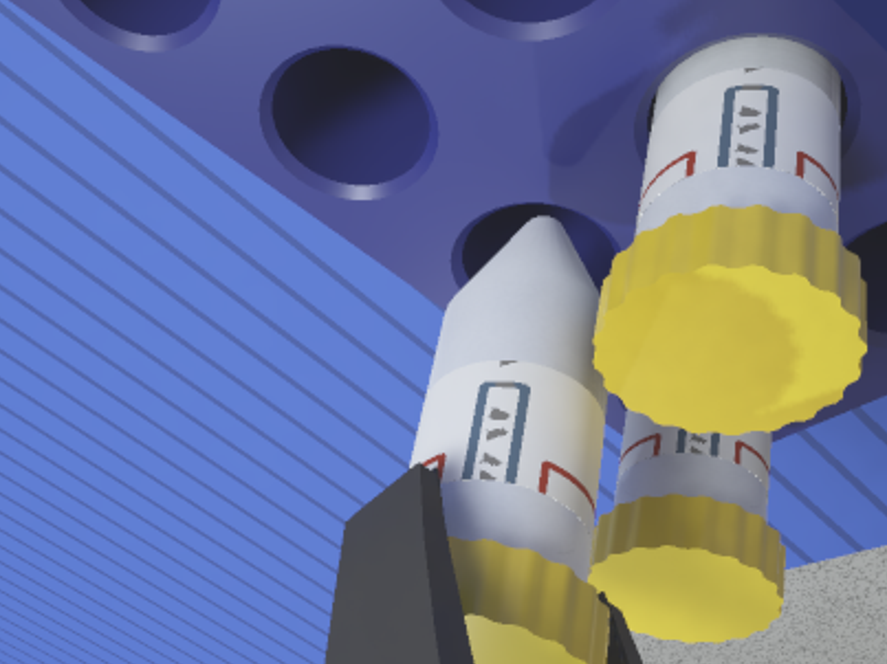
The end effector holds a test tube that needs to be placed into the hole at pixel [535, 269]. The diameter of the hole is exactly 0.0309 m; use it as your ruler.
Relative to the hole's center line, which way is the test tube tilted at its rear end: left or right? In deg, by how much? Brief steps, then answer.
Tip at (543, 231)
50 mm back along its center line: (508, 438)
If it were straight, that would be at (498, 442)
The difference has a component of 9.4 px right
At about 6.29 px/mm, that's 9.4 / 6.29 = 1.5 mm
Its rear end leans asin(1.5 / 50) = 2° that way, so its tip points left
=> right, 2°
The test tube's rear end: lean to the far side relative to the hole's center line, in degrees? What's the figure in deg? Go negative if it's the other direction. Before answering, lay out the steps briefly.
Tip at (543, 231)
50 mm back along its center line: (508, 438)
If it were straight, that would be at (498, 442)
The difference has a component of 5.5 px to the near side
At about 3.72 px/mm, that's 5.5 / 3.72 = 1.5 mm
Its rear end leans asin(1.5 / 50) = 2° that way, so its tip points to the far side
=> -2
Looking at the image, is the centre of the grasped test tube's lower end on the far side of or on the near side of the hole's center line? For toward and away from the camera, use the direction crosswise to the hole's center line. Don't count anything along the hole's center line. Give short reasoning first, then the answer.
Tip at (543, 231), hole at (535, 269)
Gap along the axis ≈ 8.4 mm
Pushed straight in, it lands at (550, 201)
Its miss has a component of 69.5 px to the near side
Scale that way ≈ 3.87 px/mm
Offset = 69.5 / 3.87 = 18.0 mm
=> near side
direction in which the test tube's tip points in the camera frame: [0.26, -0.80, 0.54]
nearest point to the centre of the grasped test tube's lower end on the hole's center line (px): (529, 299)
